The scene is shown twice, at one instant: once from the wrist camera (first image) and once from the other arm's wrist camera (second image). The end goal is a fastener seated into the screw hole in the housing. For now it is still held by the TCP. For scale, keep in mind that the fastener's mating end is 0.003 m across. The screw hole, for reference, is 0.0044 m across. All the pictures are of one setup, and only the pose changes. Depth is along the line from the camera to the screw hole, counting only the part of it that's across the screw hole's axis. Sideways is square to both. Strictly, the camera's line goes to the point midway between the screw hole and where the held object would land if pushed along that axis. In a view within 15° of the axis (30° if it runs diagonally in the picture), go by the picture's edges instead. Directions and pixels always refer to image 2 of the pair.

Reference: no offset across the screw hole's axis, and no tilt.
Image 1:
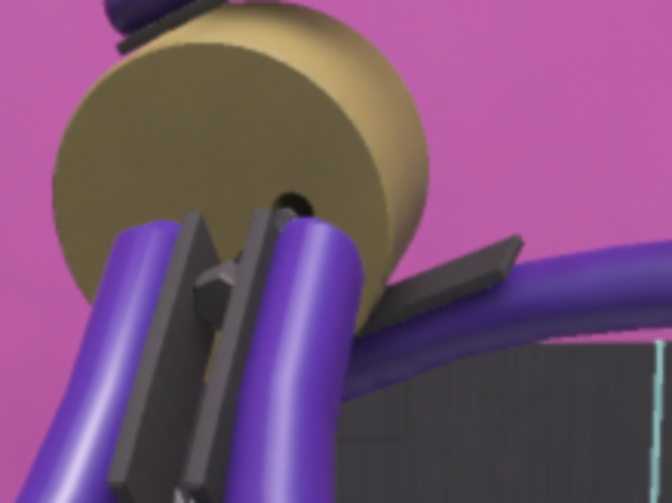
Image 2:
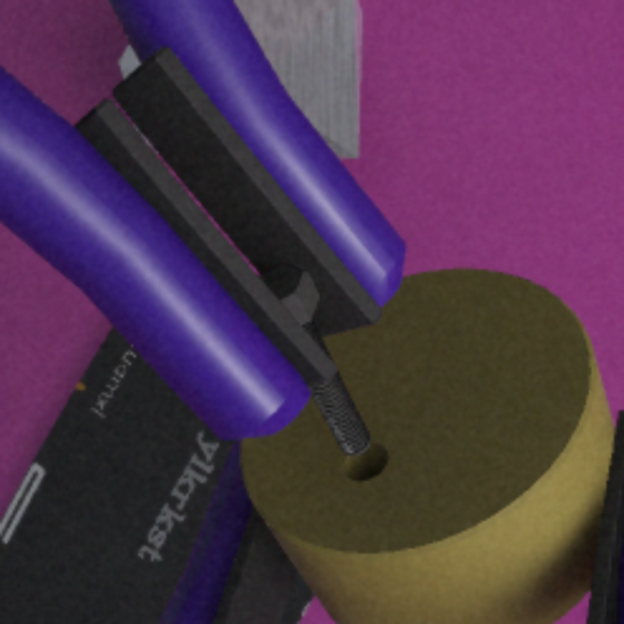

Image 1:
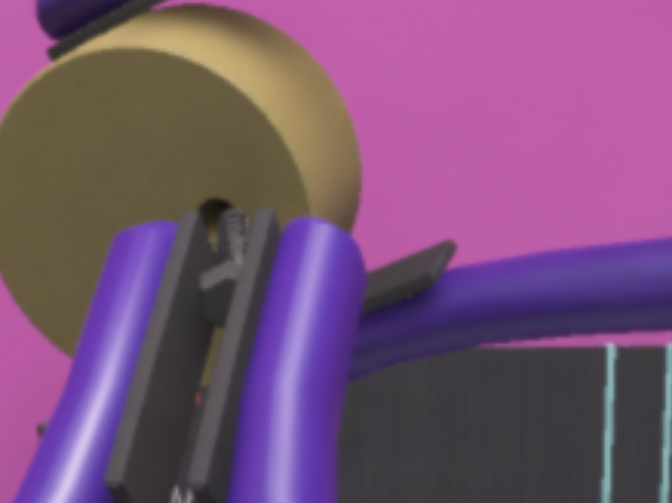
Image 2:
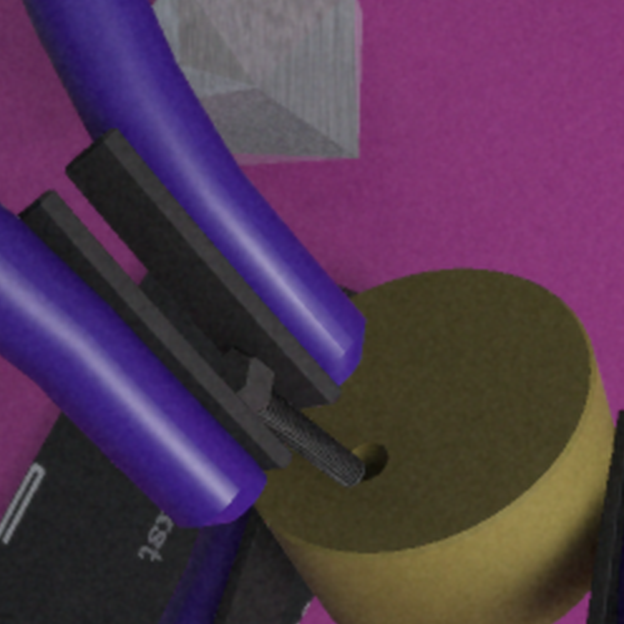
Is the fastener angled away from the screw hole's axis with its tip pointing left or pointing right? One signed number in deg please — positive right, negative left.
15
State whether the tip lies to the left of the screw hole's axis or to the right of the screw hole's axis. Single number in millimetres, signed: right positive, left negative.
-2
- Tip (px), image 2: x=351, y=472

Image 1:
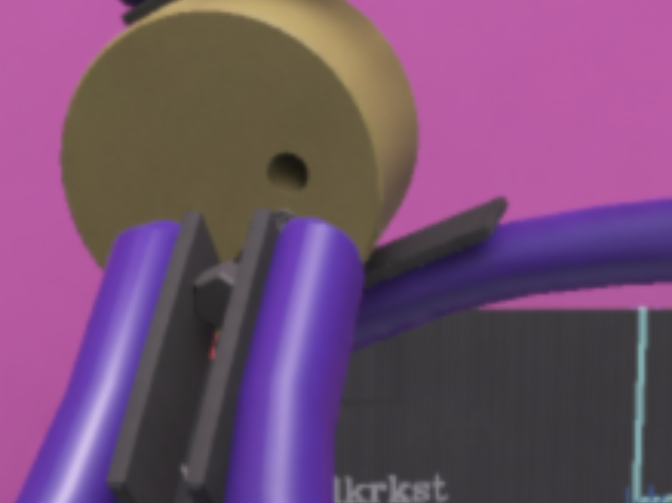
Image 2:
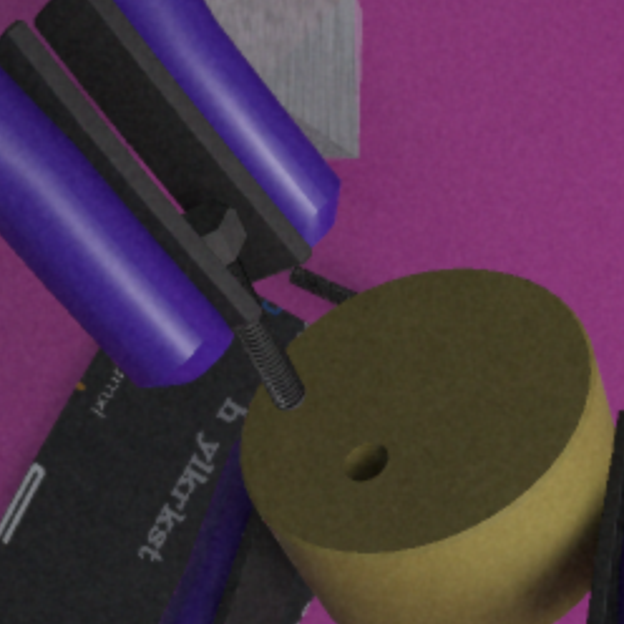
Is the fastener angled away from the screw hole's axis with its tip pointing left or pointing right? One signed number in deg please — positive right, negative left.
0
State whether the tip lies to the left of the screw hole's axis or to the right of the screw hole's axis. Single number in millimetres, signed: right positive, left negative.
-3
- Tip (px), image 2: x=290, y=398
